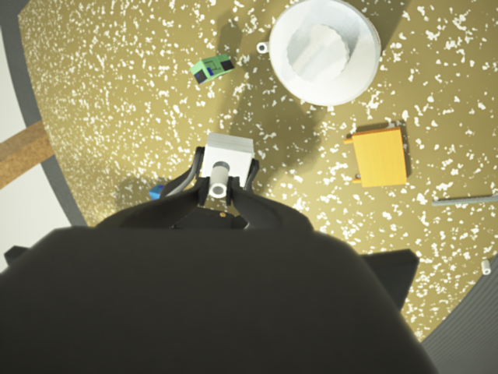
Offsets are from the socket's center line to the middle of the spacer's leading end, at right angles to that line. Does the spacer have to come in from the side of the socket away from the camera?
No
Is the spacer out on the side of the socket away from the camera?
No
